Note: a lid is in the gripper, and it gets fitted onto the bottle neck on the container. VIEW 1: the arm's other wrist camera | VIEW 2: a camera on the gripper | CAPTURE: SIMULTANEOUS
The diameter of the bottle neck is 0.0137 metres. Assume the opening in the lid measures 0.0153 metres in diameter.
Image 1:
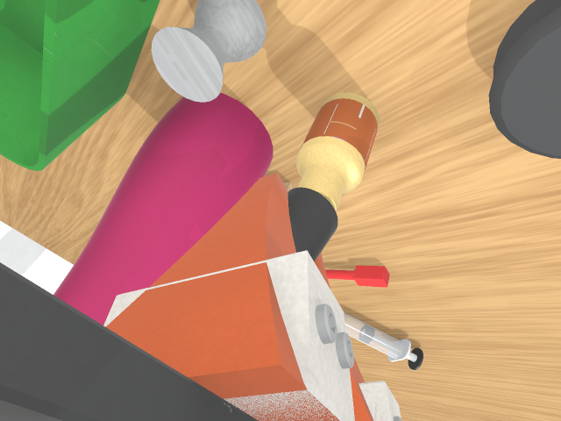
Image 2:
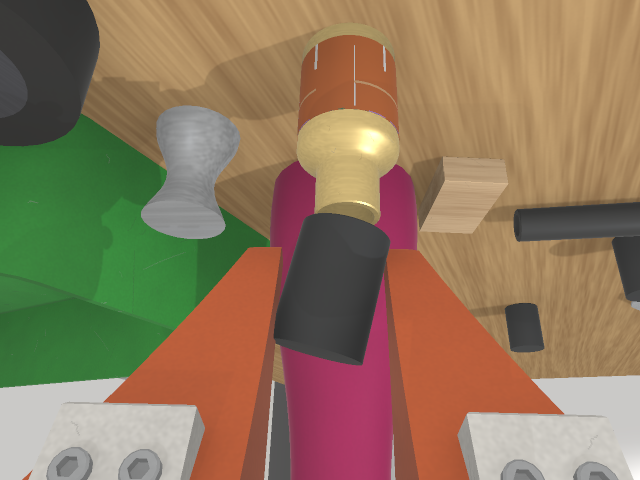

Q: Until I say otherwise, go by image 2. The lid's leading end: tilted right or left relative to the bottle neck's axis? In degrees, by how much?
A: right, 13 degrees
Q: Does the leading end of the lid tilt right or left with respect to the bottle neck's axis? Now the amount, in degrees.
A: right, 13 degrees
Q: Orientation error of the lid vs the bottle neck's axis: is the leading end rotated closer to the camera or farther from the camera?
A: closer
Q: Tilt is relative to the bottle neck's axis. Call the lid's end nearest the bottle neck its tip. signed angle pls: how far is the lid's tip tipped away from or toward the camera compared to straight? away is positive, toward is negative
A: -6°
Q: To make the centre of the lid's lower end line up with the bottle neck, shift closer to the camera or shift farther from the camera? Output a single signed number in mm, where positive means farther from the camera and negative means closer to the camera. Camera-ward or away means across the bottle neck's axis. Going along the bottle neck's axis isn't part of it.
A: -0.3
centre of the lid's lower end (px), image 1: (310, 212)
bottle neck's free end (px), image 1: (314, 205)
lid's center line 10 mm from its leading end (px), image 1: (293, 233)
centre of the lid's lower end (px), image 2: (346, 232)
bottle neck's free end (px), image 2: (347, 217)
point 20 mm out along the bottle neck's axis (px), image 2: (346, 310)
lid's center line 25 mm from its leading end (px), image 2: (315, 351)
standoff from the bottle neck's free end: 3.2 mm
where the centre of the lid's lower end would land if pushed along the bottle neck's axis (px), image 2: (346, 218)
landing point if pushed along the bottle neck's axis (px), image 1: (313, 204)
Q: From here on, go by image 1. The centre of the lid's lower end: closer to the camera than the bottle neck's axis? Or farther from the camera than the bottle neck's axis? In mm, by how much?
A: 0.0 mm
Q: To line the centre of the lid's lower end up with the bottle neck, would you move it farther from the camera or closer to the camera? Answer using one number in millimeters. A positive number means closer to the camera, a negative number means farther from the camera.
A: 0.0
